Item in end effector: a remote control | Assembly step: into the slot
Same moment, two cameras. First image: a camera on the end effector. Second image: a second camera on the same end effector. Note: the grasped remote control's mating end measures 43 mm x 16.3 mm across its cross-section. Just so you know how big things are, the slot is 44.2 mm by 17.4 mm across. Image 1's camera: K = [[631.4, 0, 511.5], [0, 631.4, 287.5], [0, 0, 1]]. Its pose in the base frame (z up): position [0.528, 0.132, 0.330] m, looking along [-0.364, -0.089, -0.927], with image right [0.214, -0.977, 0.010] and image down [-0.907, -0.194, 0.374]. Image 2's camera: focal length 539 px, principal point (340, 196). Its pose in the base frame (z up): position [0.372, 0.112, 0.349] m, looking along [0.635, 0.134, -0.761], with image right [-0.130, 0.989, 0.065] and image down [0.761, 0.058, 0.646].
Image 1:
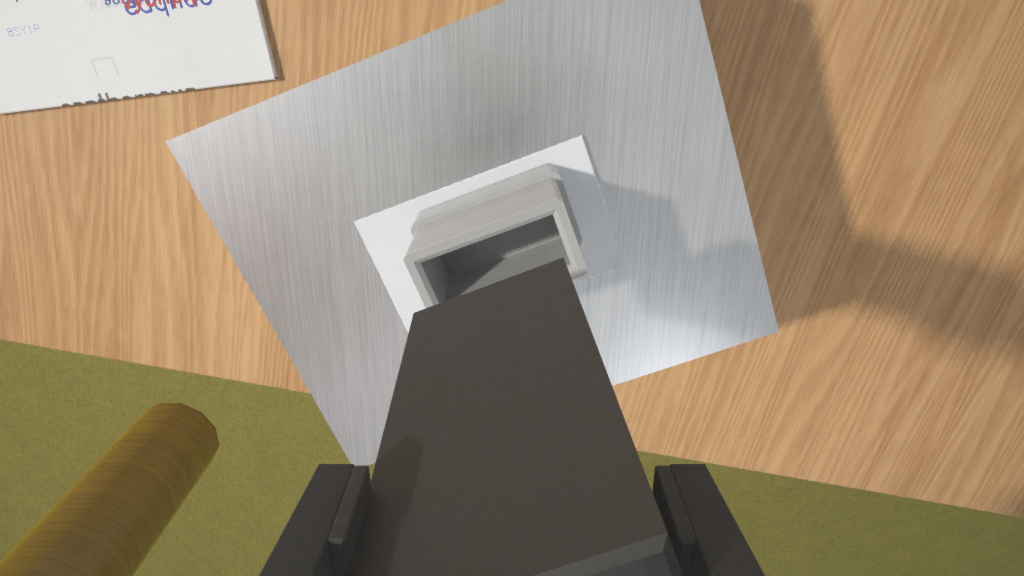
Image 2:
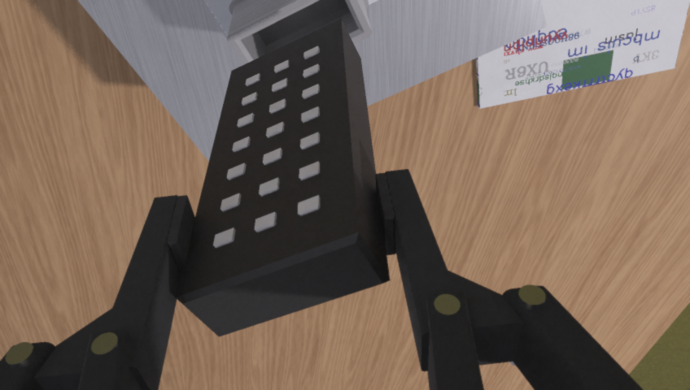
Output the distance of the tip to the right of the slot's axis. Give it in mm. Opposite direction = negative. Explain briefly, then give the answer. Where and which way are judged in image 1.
Tip at (498, 309), slot at (495, 265)
Gap along the axis ≈ 28.3 mm
Pushed straight in, it lands at (499, 273)
Its miss has a component of 4.0 px to the right
Scale that way ≈ 3.18 px/mm
Offset = 4.0 / 3.18 = 1.3 mm
Answer: 1.3

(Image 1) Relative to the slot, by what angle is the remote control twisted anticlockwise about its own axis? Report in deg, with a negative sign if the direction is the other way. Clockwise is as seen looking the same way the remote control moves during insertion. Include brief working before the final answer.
Across its tip, its midline runs from (430, 334) to (568, 284)
Matched to the slot, that would run from (430, 334) to (568, 284)
So it's rolled about 0°
Answer: 0

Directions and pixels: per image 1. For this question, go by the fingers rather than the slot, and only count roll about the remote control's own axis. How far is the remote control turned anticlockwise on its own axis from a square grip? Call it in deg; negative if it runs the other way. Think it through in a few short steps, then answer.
Across its tip, its midline runs from (430, 334) to (568, 284)
Square in the fingers, that would run from (424, 310) to (572, 308)
So it's rolled about 21° anticlockwise
Answer: 21

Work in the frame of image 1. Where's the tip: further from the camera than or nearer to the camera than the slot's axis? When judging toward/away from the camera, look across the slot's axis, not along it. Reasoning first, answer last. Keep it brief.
Image 1: tip at (498, 309), slot at (495, 265)
Image 2: tip at (296, 62), slot at (299, 36)
Let g be the gap along the axis, d the offset away from image 1's camera, and s the offset to the right in image 1
s ≈ 1.2 mm
In image 1 it looks 12.1 mm out along the axis: 0.34 g + 0.94 d - 0.01 s = 12.1
In image 2 it looks 9.1 mm out along the axis: 0.4 g - 0.91 d + 0.07 s = 9.1
Solving: g = 28.4 mm, d = 2.6 mm
Answer: Further

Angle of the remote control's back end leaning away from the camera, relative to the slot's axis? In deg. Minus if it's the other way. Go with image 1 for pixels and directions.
-1

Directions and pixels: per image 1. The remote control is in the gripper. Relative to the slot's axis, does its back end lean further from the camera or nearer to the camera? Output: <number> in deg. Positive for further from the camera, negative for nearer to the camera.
-1

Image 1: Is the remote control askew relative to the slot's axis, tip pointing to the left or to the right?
Left
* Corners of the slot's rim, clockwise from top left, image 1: (419, 264), (553, 215), (571, 266), (441, 311)
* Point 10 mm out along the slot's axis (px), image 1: (495, 276)
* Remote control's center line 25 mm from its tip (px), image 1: (501, 351)
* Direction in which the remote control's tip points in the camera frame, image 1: [-0.04, -0.36, 0.93]
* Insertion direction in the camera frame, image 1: [-0.01, -0.37, 0.93]
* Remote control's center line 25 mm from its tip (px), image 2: (293, 99)
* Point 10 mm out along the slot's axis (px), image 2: (299, 47)
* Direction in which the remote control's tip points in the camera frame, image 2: [-0.03, -0.66, 0.75]
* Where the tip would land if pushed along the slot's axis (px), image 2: (295, 30)

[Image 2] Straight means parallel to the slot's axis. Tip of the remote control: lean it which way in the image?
Left

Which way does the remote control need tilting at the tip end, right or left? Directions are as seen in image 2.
Left
